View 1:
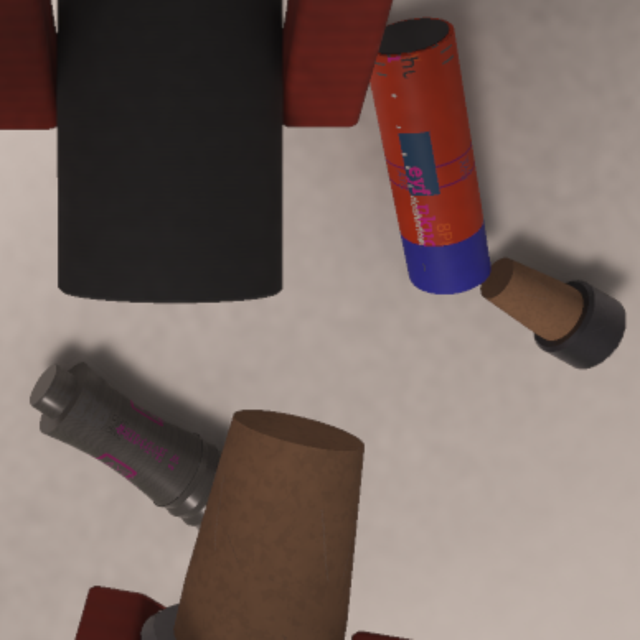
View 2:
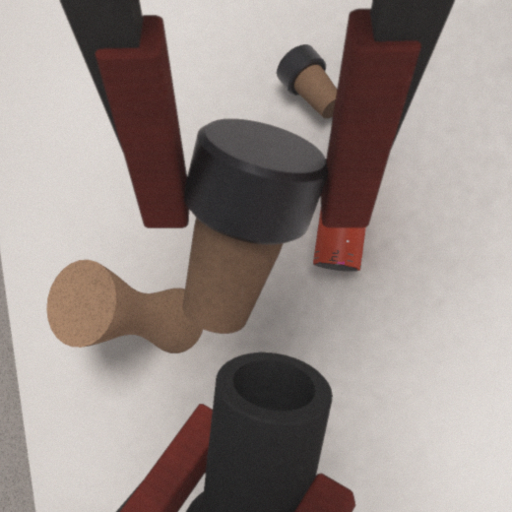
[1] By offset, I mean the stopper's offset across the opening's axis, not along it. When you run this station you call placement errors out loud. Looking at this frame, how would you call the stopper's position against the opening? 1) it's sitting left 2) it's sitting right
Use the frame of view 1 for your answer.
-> 2

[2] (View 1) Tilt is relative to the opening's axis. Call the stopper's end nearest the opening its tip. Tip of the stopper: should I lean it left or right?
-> Left.

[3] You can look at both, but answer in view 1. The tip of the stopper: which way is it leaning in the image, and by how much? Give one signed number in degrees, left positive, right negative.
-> -11°

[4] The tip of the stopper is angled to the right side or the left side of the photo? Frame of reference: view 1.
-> It is angled to the right side.

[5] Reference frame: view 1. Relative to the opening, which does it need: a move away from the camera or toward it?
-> away
